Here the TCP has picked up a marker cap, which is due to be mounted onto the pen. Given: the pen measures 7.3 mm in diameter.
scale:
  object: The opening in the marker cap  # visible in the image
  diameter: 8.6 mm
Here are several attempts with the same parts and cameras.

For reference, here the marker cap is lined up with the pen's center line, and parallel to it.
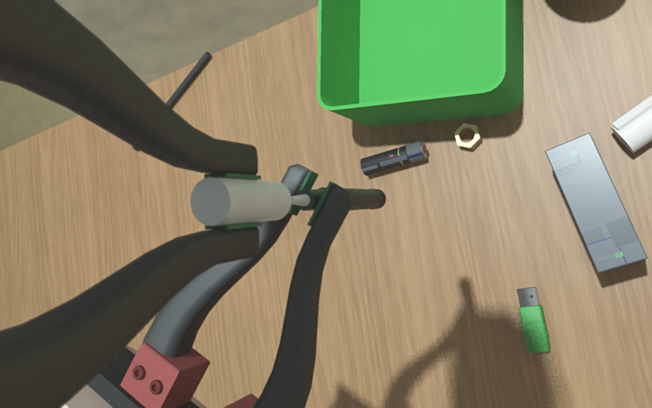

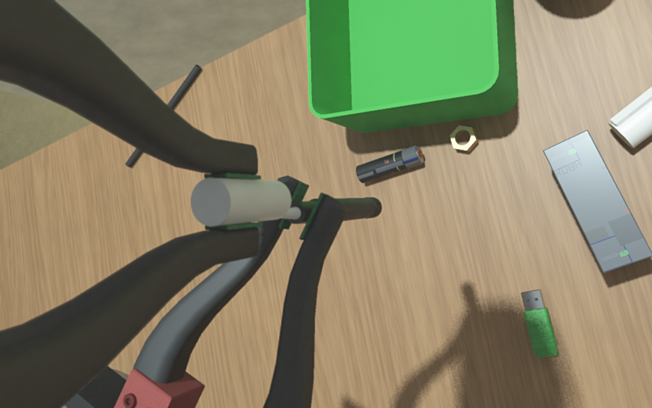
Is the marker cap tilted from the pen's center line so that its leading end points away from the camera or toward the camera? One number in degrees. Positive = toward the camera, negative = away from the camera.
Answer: 0

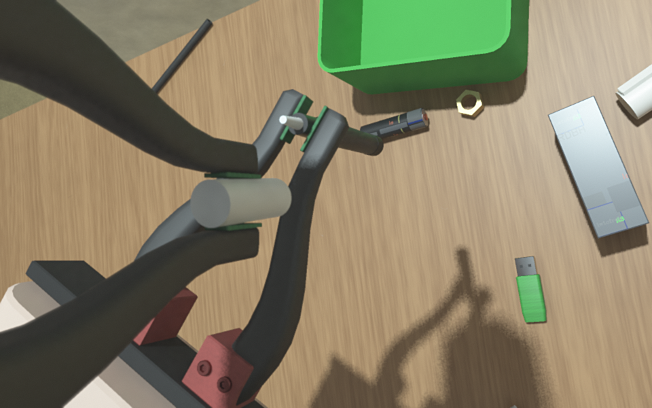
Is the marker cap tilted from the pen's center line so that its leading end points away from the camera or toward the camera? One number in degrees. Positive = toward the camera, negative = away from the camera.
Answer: 0

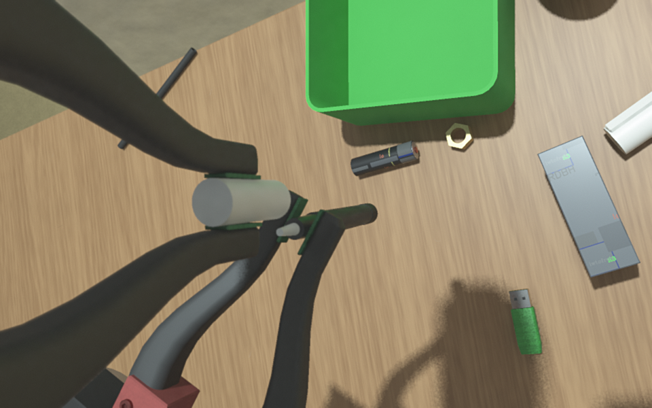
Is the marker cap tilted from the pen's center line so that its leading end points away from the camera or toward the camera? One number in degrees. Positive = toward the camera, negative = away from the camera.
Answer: -1

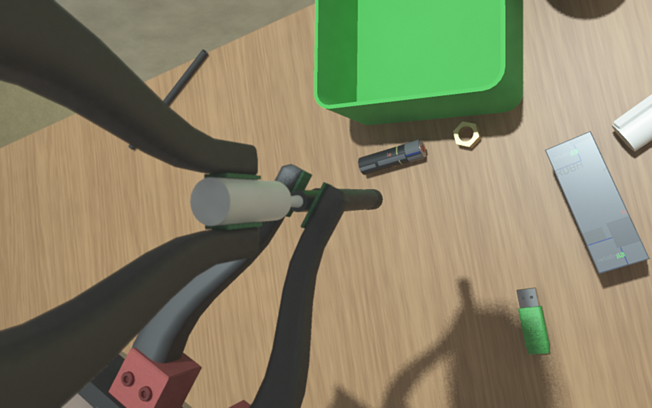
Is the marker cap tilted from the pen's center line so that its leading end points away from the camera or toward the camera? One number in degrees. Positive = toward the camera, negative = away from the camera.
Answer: 0

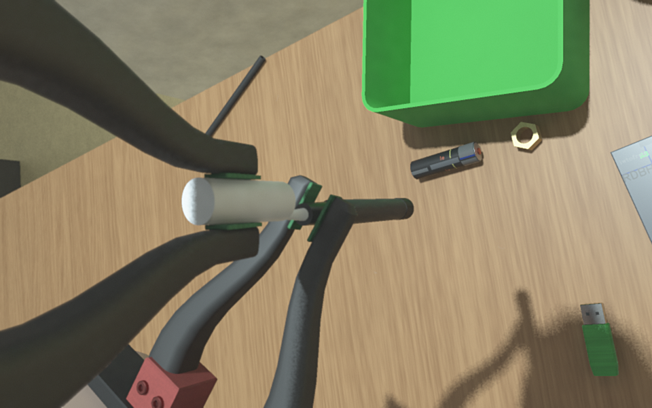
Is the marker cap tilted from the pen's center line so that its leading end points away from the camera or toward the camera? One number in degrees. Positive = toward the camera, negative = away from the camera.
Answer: 2
